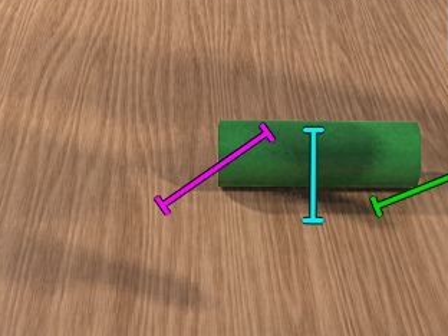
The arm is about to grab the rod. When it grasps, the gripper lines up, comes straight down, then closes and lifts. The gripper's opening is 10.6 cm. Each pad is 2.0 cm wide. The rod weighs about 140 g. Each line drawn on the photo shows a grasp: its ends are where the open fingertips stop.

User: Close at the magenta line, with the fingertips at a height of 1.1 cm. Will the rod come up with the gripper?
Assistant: No.
